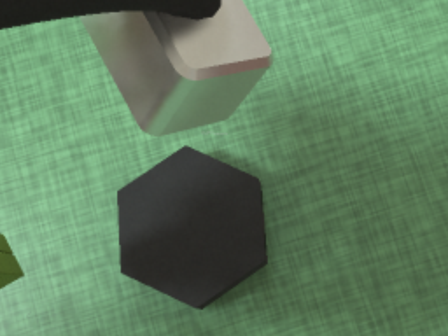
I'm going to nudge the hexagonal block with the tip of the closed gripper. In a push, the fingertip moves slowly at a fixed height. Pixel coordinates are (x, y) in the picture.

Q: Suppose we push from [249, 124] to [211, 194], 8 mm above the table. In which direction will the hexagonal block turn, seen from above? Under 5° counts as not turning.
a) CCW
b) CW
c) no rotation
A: c
